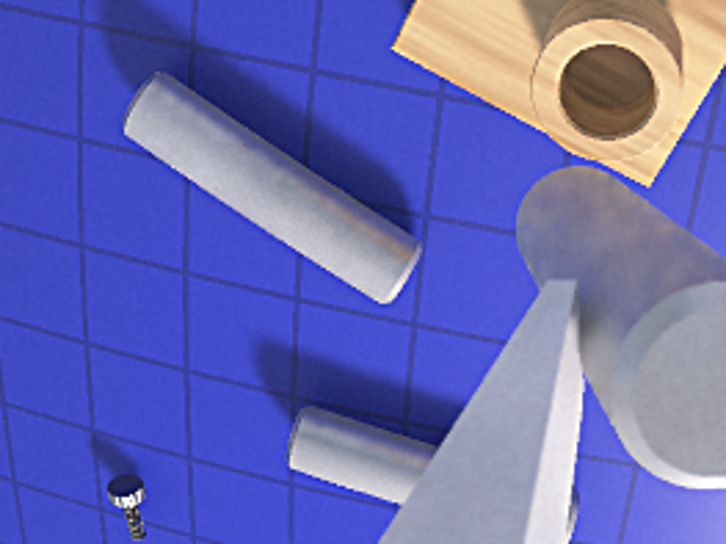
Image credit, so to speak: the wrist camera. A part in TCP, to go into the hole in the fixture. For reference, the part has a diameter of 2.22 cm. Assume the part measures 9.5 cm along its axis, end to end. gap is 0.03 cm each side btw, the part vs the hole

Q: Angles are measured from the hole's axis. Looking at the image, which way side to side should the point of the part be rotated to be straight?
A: Right
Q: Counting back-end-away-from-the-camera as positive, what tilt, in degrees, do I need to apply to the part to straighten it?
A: 18.0 degrees
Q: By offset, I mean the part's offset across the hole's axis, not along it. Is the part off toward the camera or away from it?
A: away
